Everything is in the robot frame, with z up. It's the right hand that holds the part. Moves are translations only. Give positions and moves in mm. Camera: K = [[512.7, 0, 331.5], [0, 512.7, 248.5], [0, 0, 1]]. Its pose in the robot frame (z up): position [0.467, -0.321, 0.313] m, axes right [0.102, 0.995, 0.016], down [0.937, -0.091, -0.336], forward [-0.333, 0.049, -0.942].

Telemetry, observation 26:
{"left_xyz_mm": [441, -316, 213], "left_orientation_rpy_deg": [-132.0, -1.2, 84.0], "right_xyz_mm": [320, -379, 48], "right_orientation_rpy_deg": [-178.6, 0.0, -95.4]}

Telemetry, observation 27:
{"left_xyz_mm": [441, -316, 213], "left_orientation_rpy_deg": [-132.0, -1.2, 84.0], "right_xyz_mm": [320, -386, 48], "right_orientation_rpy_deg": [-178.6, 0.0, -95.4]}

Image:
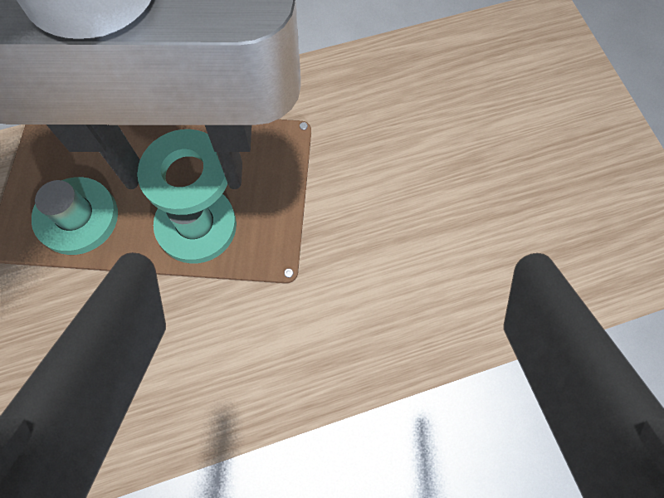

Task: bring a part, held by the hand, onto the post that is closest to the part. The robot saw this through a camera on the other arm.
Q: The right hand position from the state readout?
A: [320, -386, 48]
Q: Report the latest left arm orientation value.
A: [-132.0, -1.2, 84.0]
